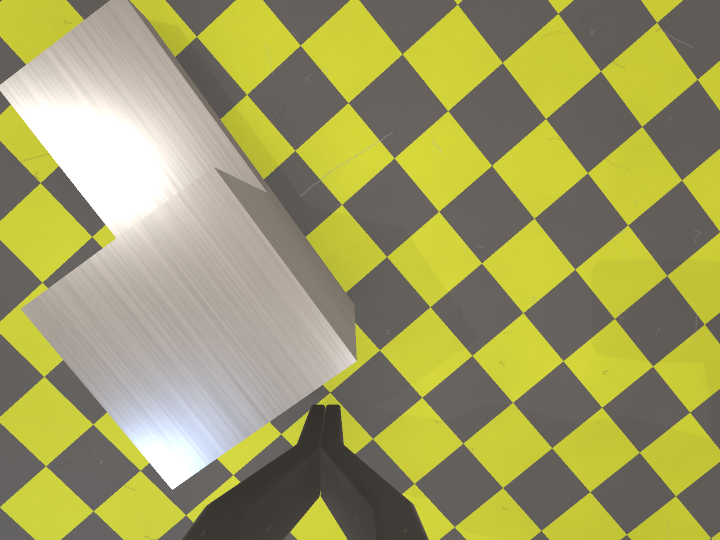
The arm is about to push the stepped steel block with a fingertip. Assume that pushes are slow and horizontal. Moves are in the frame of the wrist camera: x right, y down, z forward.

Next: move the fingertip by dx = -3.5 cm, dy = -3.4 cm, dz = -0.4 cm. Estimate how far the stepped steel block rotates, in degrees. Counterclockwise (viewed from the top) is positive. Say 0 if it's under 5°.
-26
